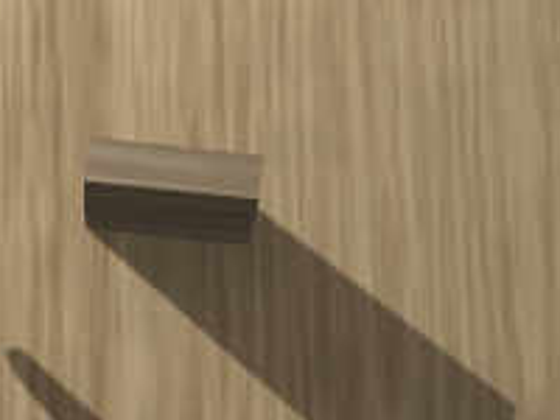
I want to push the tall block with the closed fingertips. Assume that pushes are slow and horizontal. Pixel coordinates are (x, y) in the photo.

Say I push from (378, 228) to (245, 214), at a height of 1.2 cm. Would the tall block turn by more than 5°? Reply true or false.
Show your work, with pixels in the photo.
In the photo, it goes mostly left.
The center of mass is at (171, 192). Projected to the push's height, it's at (170, 207).
The push's line passes through the center of mass.
Pushing left, through the center of mass, slides it with almost no turn.
Answer: false
